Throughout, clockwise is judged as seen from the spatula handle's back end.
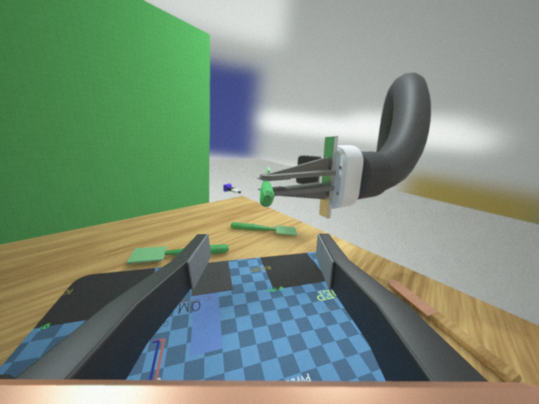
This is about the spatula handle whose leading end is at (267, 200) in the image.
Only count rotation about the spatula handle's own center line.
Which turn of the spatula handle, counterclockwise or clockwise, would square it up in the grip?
Clockwise

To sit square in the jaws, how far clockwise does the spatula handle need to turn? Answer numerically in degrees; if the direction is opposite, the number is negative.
20
